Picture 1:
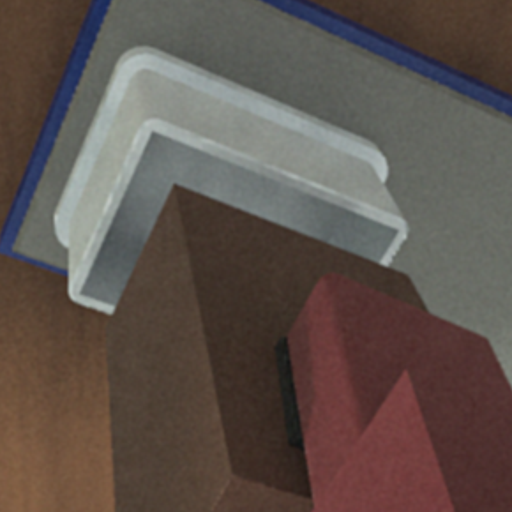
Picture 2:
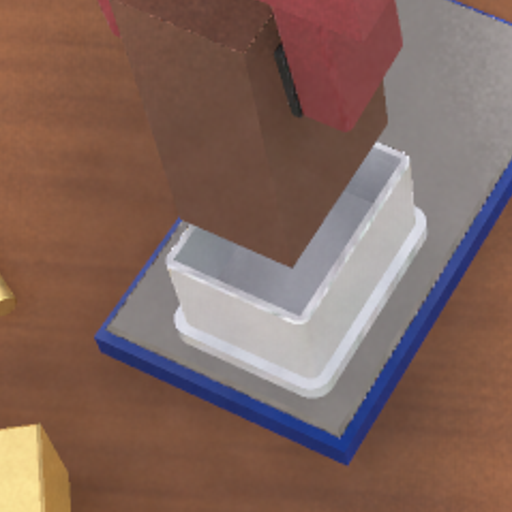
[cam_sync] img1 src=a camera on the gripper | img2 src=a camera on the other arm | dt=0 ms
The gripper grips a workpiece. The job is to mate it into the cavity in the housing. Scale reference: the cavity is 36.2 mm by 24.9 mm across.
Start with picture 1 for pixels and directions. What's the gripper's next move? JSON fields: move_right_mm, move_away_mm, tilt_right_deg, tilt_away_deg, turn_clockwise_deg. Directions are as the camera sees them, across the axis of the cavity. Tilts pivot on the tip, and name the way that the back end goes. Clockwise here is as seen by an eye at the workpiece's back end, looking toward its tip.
{"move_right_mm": -0.8, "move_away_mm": -0.7, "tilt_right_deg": 0, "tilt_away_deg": 0, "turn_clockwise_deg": 0}
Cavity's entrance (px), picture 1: (239, 262)
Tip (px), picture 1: (256, 301)
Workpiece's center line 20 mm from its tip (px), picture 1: (282, 390)
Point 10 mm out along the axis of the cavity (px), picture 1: (249, 299)
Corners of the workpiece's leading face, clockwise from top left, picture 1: (173, 182), (408, 274), (328, 402), (105, 328)
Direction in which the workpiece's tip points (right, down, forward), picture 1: [-0.10, -0.56, 0.82]
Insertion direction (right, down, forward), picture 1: [-0.10, -0.56, 0.82]
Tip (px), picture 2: (285, 171)
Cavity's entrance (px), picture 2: (289, 208)
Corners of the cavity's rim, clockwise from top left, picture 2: (280, 107), (402, 158), (299, 316), (173, 259)
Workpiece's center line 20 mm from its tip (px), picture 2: (270, 97)
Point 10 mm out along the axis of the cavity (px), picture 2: (282, 174)
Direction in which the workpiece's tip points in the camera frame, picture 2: [-0.01, 0.43, 0.90]
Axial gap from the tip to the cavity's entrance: 9.8 mm
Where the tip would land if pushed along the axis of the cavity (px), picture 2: (292, 204)
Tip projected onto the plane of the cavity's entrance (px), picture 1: (246, 264)
